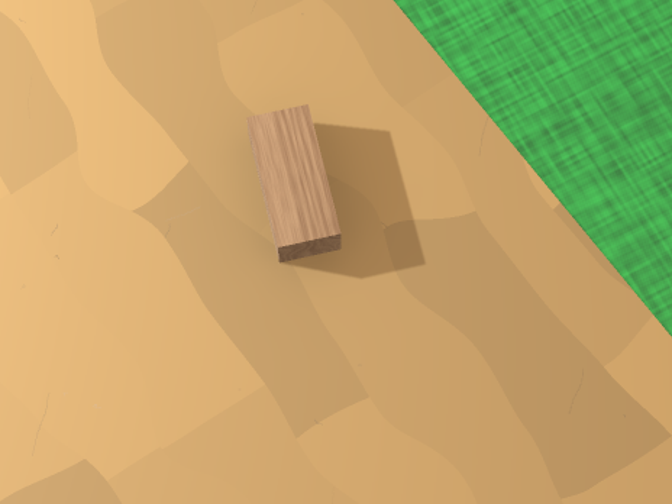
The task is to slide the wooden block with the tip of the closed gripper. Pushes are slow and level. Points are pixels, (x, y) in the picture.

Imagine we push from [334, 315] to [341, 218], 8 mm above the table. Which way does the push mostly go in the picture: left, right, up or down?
up

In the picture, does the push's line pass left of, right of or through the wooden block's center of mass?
Right of it

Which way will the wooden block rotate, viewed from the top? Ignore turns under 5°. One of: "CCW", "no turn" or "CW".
CCW
